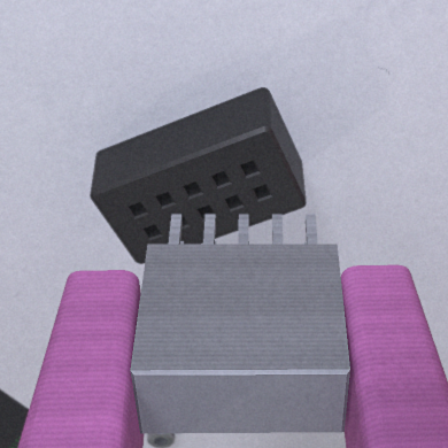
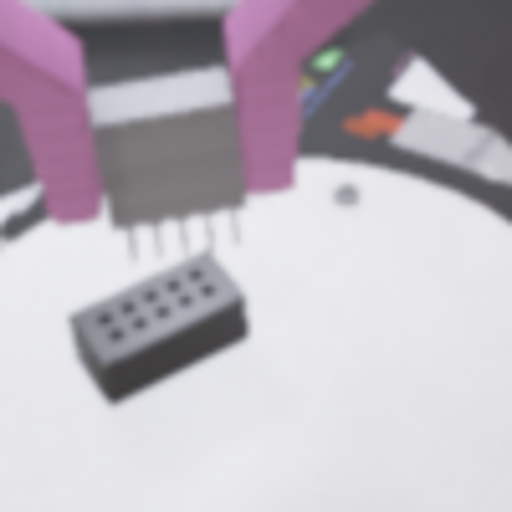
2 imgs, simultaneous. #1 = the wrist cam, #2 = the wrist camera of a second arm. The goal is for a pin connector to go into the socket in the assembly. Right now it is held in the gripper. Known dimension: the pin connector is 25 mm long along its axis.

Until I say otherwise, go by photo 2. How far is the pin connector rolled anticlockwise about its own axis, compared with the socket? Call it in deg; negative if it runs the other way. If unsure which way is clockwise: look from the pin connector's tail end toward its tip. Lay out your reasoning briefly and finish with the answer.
Across its tip, its midline runs from (130, 253) to (240, 233)
Matched to the socket, that would run from (136, 267) to (233, 220)
So it's rolled about 23° clockwise
Answer: -23
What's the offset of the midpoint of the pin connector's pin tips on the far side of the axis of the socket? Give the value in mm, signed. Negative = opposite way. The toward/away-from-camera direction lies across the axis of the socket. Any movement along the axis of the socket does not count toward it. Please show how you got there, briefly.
Photo 2: tip at (185, 243), socket at (157, 304)
Photo 1: tip at (244, 232), socket at (199, 201)
Let g be the gap along the axis, d the offset away from photo 2's camera, and s the offset to the right in photo 2
s ≈ 5.0 mm
In photo 2 it looks 7.3 mm out along the axis: 0.7 g + 0.71 d - 0.01 s = 7.3
In photo 1 it looks 2.9 mm out along the axis: 0.61 g - 0.79 d - 0.07 s = 2.9
Solving: g = 8.2 mm, d = 2.2 mm
Answer: +2.2
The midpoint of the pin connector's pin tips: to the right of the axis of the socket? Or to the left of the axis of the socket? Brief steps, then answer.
Tip at (185, 243), socket at (157, 304)
Gap along the axis ≈ 8.2 mm
Pushed straight in, it lands at (191, 286)
Its miss has a component of 36.9 px to the right
Scale that way ≈ 7.34 px/mm
Offset = 36.9 / 7.34 = 5.0 mm
Answer: right
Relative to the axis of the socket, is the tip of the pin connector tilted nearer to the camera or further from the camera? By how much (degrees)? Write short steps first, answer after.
If it were straight, the pin connector would be seen about 46° from end-on
It's seen about 49° from end-on
Its tail end leans 49 - 46 = 3° further from the camera, so its tip points nearer to the camera
Answer: 3 degrees nearer
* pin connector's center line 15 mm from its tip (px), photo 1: (242, 326)
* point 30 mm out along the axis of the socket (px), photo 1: (195, 403)
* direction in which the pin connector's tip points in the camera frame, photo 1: [-0.03, -0.72, 0.69]
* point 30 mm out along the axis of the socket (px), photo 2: (131, 139)
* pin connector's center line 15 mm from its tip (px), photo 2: (170, 157)
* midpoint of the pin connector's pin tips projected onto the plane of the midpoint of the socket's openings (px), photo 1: (242, 185)
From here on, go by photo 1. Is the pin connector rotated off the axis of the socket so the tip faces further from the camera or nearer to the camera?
further
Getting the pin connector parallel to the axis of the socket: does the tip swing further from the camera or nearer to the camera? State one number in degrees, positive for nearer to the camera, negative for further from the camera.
+3
